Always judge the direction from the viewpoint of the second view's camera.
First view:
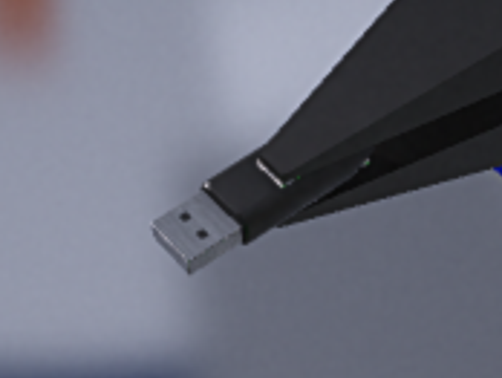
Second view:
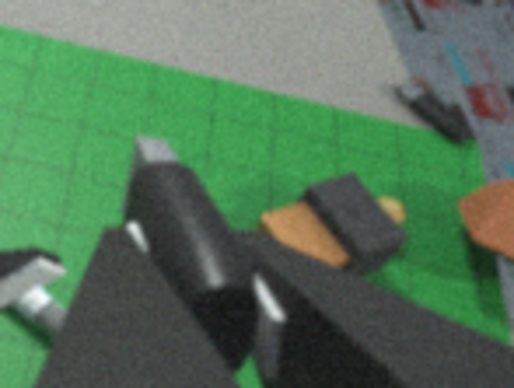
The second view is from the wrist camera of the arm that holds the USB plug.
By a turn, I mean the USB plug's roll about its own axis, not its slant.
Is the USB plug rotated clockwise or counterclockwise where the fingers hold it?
clockwise
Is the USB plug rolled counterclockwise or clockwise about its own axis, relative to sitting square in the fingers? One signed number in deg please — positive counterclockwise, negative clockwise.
-6
